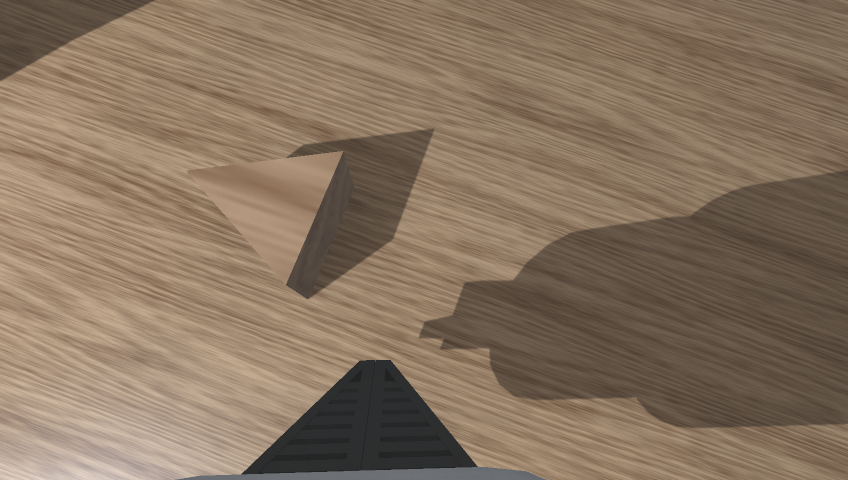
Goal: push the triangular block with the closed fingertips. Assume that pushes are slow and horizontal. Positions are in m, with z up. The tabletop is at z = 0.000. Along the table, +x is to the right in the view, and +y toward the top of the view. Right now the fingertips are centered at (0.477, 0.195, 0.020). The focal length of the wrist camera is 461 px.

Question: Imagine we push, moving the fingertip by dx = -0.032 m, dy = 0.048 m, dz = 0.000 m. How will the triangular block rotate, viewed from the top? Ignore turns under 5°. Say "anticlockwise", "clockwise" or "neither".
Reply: clockwise

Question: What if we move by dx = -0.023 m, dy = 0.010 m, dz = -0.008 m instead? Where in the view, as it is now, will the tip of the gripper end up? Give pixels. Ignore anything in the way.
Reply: (308, 336)

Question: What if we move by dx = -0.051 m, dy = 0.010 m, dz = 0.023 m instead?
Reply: (181, 329)
